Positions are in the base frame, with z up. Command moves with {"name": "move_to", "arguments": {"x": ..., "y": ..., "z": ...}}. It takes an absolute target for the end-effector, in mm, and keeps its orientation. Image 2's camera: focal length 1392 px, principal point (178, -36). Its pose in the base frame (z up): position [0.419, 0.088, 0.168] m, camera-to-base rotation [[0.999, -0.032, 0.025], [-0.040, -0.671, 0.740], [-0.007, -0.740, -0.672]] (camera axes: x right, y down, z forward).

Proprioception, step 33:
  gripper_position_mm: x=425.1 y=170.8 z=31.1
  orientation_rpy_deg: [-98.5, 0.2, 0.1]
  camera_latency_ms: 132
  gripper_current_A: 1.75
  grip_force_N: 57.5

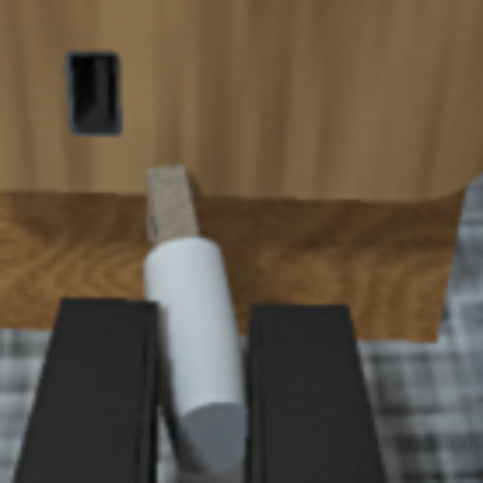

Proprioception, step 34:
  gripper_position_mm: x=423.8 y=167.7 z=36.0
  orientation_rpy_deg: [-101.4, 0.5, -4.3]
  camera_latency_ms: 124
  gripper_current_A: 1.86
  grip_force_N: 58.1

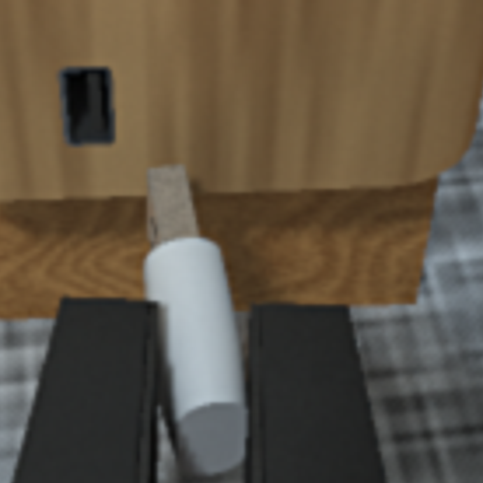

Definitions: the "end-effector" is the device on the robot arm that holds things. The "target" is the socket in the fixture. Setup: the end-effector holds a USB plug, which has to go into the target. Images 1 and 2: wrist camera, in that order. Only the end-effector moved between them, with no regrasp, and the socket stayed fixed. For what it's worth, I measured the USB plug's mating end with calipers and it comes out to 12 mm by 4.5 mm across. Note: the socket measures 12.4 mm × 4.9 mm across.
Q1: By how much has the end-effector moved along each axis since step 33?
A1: x=-1.3 y=-3.1 z=4.9
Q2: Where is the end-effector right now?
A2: x=423.8 y=167.7 z=36.0
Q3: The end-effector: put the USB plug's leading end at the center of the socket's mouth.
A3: {"name": "move_to", "arguments": {"x": 415.1, "y": 172.5, "z": 47.1}}
